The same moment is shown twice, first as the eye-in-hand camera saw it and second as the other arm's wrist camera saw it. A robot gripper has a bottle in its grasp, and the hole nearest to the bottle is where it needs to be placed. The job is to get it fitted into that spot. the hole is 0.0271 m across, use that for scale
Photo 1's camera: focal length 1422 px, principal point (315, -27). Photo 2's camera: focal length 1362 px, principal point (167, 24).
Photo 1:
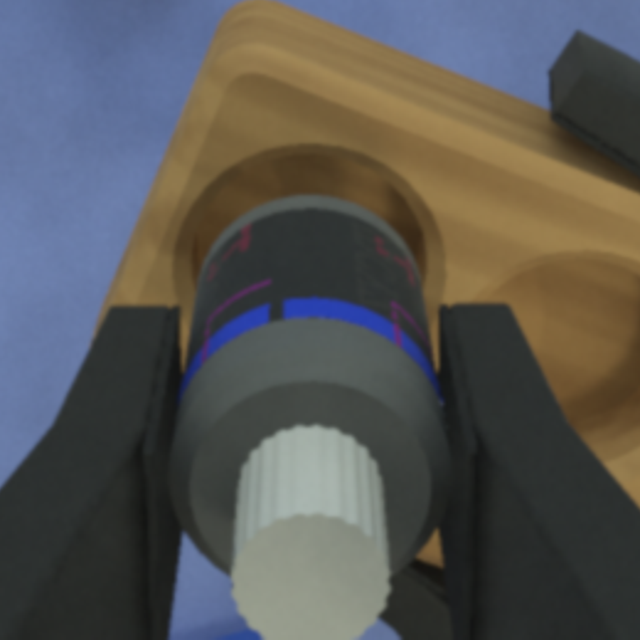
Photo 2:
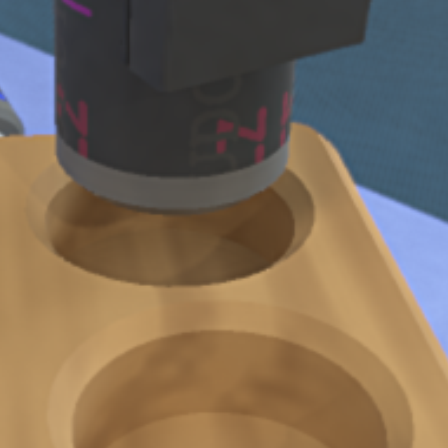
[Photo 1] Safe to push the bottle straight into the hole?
Yes. It's lined up and straight, so slide it straight in.

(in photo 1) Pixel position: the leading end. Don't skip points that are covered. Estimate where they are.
(309, 292)

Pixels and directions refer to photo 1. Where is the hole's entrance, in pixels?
(309, 272)

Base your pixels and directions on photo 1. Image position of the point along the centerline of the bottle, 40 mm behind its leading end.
(310, 515)

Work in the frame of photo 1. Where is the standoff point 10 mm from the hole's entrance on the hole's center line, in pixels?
(309, 314)

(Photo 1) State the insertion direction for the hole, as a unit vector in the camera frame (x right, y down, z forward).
[-0.01, -0.24, 0.97]

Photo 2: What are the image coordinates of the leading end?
(171, 164)

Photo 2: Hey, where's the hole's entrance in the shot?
(170, 203)

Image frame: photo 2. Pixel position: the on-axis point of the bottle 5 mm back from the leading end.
(172, 122)

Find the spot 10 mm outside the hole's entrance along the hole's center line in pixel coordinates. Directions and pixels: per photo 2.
(172, 120)

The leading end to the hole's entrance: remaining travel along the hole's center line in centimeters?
0.5 cm

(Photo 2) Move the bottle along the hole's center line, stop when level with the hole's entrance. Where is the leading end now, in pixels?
(170, 203)

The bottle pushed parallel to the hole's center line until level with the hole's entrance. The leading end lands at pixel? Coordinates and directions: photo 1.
(309, 272)

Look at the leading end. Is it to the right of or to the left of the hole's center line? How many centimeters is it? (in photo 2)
0.0 cm

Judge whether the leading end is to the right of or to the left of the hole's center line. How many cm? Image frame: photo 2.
0.0 cm
